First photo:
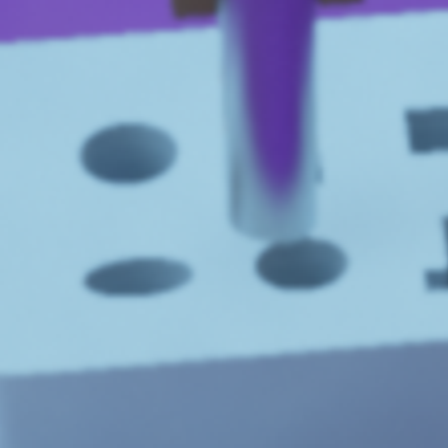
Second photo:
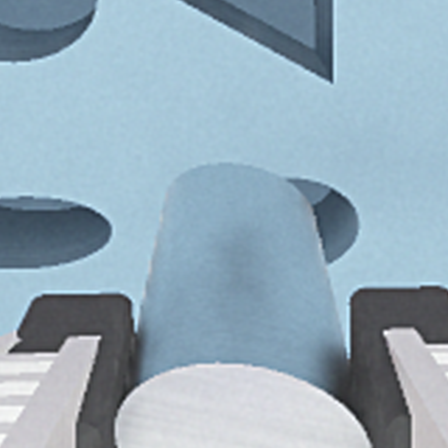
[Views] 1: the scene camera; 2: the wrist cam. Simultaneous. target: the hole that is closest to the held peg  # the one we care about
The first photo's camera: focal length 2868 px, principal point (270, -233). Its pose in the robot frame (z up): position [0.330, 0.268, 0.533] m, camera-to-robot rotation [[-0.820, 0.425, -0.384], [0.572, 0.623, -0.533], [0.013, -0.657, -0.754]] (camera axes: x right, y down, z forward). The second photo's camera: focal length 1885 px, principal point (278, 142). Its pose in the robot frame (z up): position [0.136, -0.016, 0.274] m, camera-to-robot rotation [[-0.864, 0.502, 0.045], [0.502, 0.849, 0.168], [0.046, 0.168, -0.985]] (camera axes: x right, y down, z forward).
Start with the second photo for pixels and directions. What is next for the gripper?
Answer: Roll the held peg 13° counterclockwise, as seen from its tail end. Move the held peg 6 mm right and 4 mm down in the image. Then push it straight in.

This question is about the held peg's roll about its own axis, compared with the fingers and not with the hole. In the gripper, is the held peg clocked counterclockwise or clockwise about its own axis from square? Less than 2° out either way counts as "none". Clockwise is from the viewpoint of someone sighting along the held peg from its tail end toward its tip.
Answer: Clockwise

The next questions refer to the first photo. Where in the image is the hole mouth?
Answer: (301, 264)

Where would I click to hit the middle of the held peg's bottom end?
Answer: (271, 217)

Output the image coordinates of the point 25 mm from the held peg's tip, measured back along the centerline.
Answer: (270, 141)

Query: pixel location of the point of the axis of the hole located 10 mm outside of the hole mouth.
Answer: (302, 236)

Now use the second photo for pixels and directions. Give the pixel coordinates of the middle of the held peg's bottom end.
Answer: (239, 212)

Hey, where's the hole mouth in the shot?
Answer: (283, 226)

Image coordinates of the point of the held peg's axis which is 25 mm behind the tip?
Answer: (240, 253)

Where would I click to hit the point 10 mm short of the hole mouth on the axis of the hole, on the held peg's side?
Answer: (287, 244)

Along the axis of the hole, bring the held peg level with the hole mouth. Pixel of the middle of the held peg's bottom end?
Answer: (237, 194)

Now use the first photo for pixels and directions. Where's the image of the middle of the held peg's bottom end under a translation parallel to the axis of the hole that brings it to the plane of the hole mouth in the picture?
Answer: (271, 247)
